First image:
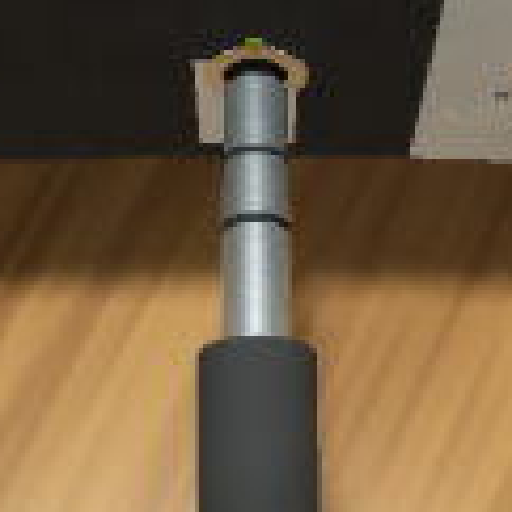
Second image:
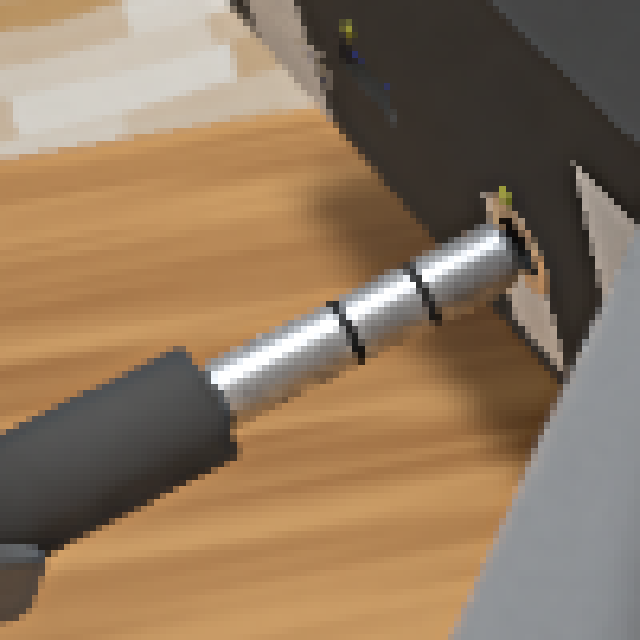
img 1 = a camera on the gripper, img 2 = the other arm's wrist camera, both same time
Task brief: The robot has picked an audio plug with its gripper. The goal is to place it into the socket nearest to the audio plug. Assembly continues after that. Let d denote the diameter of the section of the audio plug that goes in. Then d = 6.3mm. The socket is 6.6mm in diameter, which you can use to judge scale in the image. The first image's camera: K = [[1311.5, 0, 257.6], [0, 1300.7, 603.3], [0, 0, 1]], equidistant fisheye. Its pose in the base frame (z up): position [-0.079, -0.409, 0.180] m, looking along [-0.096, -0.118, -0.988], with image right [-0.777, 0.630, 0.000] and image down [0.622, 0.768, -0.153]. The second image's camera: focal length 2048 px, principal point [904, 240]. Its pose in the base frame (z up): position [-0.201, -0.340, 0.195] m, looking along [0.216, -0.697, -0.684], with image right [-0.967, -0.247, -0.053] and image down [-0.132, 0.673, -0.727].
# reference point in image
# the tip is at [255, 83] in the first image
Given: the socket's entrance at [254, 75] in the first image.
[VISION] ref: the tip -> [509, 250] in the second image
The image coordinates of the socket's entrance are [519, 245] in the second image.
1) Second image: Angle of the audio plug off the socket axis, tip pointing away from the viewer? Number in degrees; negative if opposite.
0
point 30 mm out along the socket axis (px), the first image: [255, 346]
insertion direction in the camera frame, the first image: [0.00, -0.99, 0.15]
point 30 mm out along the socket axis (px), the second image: [220, 395]
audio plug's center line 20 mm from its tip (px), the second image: [314, 348]
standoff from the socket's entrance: 1 mm
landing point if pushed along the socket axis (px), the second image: [519, 245]
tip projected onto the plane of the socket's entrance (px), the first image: [255, 74]
